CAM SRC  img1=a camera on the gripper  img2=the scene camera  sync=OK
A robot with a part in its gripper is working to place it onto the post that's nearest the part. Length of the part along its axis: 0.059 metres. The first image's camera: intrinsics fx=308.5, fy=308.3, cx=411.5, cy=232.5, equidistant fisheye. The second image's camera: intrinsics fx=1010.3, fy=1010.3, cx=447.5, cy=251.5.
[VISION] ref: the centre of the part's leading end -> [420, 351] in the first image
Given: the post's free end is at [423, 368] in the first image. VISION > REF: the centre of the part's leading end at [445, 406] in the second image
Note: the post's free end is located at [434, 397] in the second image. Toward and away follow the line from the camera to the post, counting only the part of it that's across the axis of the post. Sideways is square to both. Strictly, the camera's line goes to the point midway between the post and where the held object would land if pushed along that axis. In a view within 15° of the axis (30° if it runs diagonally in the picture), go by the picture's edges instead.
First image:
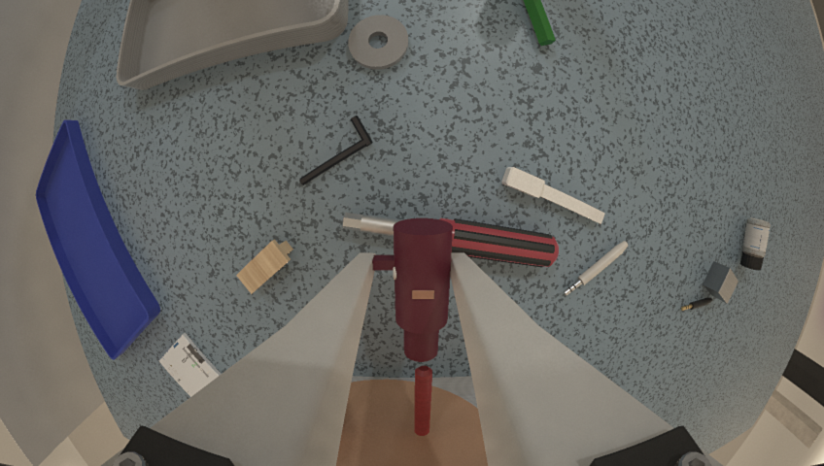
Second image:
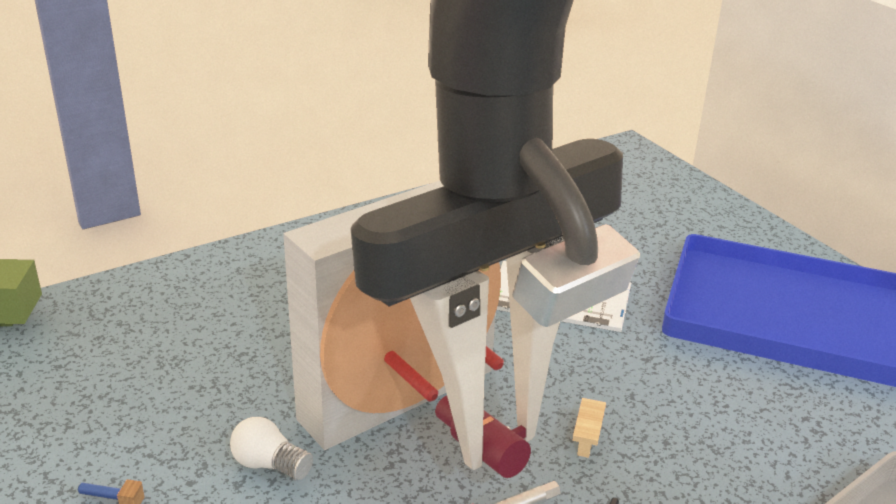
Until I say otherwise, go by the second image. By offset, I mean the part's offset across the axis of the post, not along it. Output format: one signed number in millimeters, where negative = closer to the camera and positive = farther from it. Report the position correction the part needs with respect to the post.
-2.0
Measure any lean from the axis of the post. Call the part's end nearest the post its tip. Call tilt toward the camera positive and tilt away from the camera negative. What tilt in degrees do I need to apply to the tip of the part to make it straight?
+5.0°
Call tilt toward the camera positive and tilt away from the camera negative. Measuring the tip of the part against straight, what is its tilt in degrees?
-5.0°
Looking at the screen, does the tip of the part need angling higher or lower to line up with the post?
Higher
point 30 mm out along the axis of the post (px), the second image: [467, 427]
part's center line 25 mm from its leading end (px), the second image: [474, 428]
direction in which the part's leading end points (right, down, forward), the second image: [-0.60, -0.35, 0.72]
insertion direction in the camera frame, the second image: [-0.60, -0.44, 0.66]
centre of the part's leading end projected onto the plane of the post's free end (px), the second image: [436, 398]
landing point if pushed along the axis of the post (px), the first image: [420, 366]
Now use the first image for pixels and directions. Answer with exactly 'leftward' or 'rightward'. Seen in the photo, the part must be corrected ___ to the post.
rightward
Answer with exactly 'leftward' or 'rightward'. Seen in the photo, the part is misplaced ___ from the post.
leftward
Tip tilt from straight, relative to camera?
6.2° away from the camera.
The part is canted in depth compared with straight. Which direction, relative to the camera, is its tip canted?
Away from the camera
